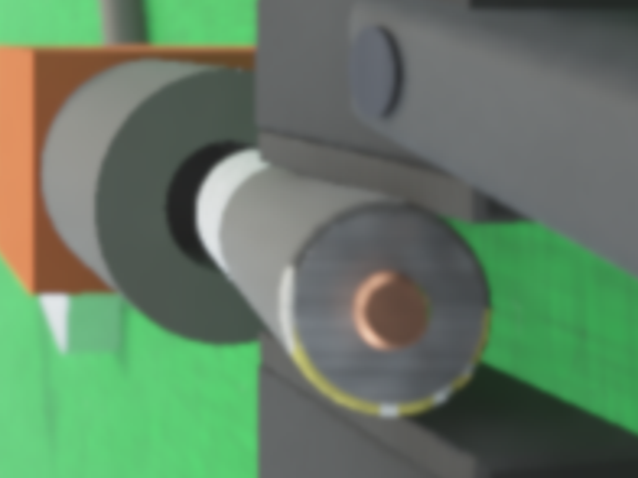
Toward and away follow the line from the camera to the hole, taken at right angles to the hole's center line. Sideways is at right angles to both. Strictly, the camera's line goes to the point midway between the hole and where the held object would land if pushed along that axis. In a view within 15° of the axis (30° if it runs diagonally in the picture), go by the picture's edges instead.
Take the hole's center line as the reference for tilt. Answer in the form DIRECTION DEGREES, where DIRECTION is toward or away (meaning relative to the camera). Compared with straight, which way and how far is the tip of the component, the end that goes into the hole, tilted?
away 10
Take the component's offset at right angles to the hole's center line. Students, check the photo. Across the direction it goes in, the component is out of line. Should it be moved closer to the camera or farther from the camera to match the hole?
Farther
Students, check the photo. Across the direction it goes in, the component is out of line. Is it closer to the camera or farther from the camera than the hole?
Closer
